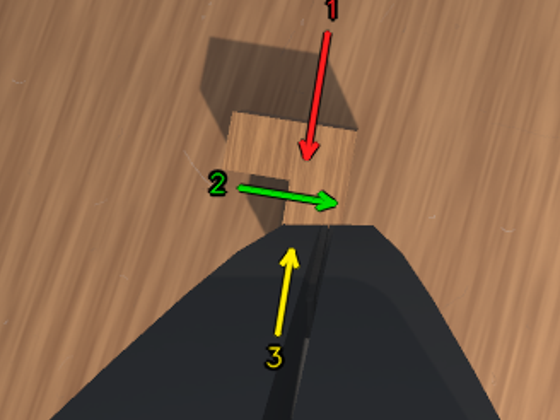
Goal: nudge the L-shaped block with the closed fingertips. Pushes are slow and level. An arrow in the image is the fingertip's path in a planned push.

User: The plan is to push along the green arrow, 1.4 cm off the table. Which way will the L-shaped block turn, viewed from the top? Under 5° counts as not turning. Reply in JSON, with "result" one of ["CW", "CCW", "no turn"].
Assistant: {"result": "CCW"}
